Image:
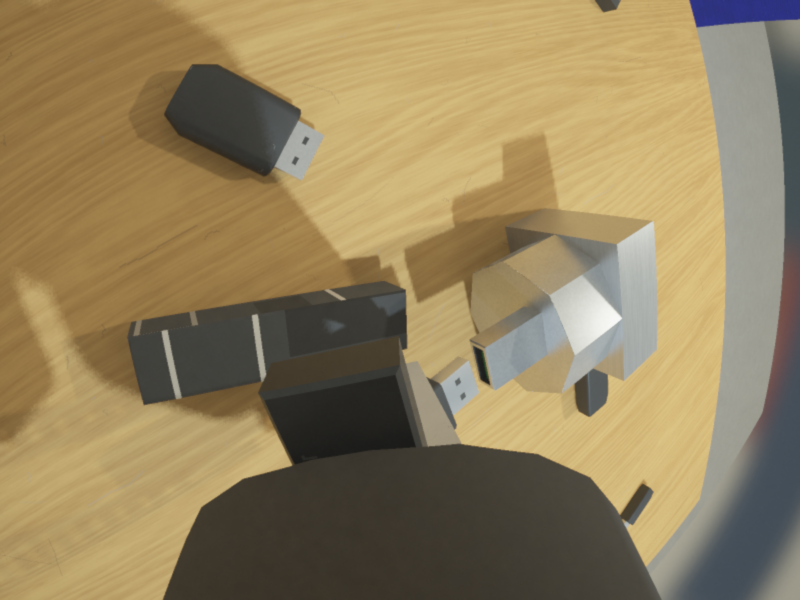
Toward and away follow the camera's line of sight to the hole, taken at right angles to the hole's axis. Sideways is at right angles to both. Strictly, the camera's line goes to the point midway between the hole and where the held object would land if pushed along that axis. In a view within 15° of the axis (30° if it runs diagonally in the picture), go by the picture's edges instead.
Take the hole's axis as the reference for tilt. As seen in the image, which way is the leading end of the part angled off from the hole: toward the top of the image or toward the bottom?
top
